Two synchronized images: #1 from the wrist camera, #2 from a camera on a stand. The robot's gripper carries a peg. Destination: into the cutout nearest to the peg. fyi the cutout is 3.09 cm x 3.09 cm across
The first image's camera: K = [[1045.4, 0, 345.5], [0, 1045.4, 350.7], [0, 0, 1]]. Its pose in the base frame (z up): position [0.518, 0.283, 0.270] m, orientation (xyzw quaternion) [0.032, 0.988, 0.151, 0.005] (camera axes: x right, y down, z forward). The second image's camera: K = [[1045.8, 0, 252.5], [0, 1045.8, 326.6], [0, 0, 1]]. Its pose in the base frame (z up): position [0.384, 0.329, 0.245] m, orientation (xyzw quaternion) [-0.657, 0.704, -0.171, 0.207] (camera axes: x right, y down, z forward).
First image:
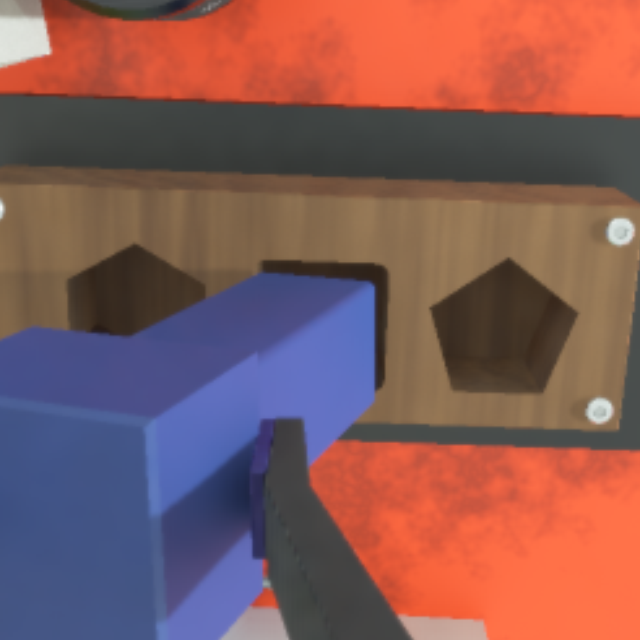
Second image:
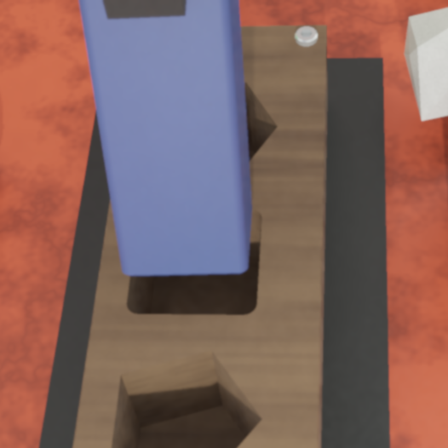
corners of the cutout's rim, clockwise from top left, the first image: (253, 259), (390, 263), (383, 392), (252, 388)
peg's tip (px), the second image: (189, 242)
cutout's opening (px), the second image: (195, 259)

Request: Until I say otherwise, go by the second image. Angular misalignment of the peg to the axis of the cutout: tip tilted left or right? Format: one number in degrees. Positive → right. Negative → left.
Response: -4

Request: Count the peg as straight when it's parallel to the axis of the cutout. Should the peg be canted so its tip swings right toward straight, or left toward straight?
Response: Right

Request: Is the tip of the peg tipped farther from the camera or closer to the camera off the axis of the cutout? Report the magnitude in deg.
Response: 20° closer

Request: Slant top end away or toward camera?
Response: toward

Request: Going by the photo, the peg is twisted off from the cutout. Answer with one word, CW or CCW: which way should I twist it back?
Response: CW

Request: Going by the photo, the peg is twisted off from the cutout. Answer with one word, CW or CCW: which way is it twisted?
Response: CCW
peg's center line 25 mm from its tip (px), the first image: (270, 370)
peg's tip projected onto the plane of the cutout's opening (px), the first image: (316, 330)
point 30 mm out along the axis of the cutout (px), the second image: (179, 180)
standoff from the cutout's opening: 0.006 m
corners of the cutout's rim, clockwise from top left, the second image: (139, 208), (262, 208), (256, 315), (125, 314)

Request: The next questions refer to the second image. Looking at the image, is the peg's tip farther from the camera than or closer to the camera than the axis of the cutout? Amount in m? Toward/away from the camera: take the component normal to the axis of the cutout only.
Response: 0.001 m farther
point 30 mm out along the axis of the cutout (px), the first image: (316, 368)
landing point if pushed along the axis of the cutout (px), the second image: (193, 257)
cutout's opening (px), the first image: (319, 327)
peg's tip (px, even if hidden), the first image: (316, 337)
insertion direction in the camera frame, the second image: [0.07, 0.51, 0.86]

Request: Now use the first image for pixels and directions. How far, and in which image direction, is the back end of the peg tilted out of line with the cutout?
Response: 20° to the left
